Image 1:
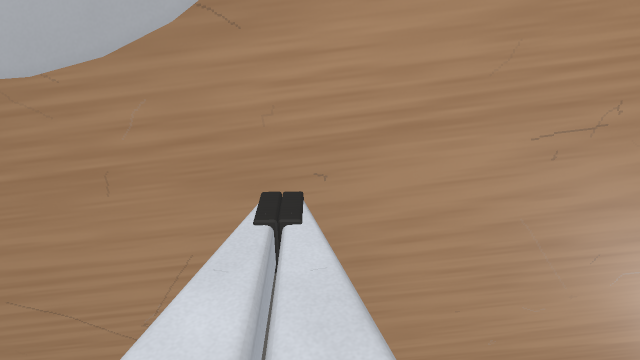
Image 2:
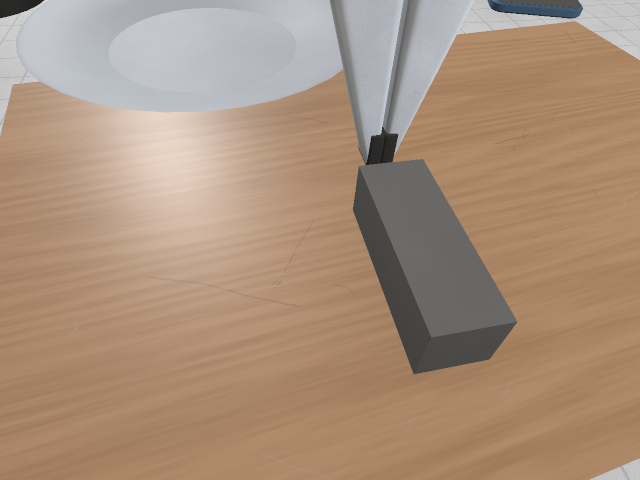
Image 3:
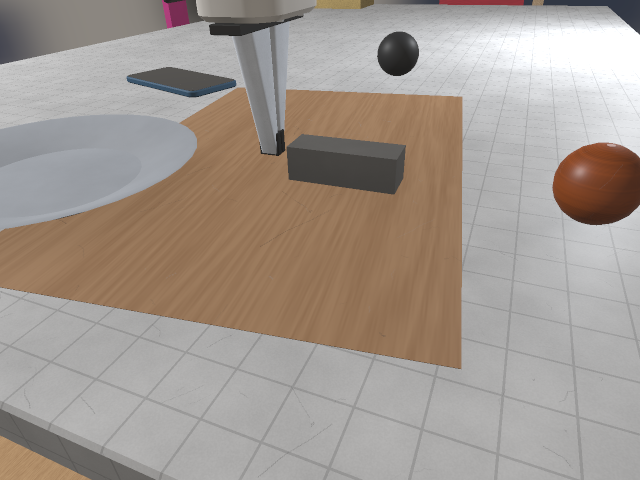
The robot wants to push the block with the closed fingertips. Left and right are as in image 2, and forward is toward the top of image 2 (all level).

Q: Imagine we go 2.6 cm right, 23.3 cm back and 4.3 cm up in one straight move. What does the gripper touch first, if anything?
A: The block
